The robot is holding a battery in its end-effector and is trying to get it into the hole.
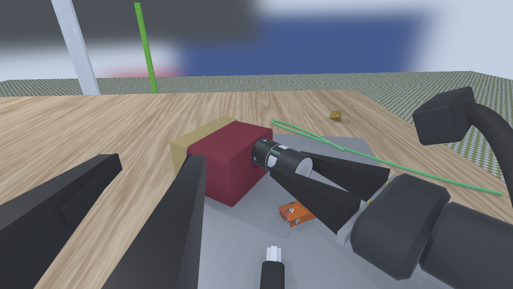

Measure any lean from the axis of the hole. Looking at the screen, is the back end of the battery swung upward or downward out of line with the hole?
downward
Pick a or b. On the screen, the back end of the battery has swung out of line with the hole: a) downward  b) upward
a
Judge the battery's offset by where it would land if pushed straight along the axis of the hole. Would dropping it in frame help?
Yes
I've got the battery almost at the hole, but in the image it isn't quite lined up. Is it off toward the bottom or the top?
top
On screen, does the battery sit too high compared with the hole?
Yes
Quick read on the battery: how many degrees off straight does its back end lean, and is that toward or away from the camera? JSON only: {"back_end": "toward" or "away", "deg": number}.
{"back_end": "toward", "deg": 14}
